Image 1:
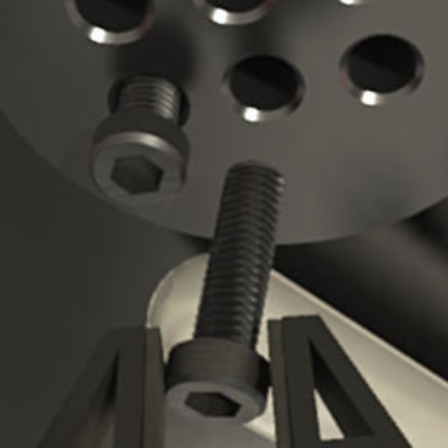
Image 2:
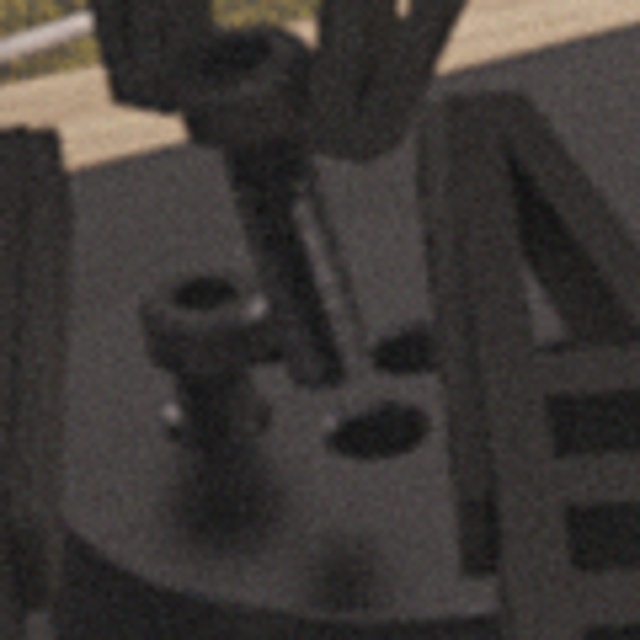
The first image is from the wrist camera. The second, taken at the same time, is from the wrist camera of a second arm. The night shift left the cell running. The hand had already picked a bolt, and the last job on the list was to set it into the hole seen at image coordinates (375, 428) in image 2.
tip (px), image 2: (331, 366)
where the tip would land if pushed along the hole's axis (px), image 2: (339, 462)
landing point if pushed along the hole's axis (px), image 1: (259, 126)
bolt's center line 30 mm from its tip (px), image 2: (244, 84)
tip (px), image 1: (255, 178)
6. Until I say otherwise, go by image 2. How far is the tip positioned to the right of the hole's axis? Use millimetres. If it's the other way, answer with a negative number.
-4
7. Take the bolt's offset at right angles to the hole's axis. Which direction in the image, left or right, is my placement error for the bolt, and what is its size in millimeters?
Left, 4 mm
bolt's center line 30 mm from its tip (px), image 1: (216, 383)
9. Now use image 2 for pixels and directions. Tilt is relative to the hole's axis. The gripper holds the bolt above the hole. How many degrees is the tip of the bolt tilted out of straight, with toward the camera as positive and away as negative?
-6°
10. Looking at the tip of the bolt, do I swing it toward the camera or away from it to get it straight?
Toward
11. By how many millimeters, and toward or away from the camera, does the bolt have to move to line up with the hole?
5 mm away from the camera.
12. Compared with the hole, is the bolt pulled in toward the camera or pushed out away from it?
Pulled in
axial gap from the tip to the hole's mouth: 10 mm
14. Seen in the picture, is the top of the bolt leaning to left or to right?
left
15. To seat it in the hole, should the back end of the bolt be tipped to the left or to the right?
right
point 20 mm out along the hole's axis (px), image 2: (360, 239)
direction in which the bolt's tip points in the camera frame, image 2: [0.22, 0.83, 0.51]
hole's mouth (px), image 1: (263, 88)
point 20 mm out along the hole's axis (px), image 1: (255, 194)
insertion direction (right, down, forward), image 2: [0.06, 0.90, 0.43]
